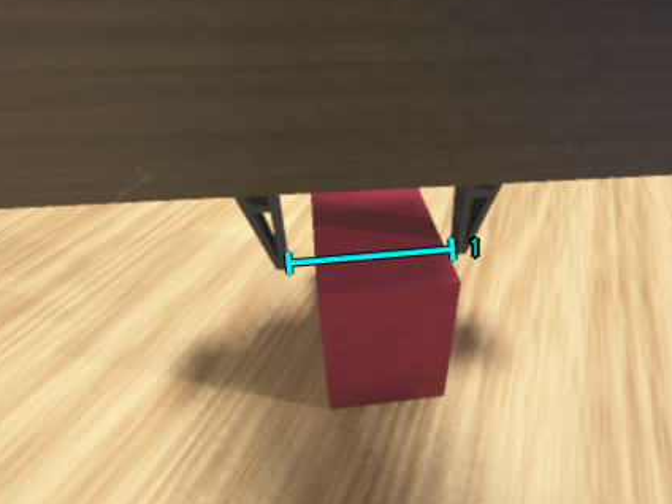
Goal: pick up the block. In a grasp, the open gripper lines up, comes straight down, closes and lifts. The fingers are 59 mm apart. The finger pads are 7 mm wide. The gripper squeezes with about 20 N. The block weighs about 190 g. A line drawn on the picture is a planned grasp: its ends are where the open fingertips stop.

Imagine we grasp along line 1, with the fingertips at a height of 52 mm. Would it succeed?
Yes.
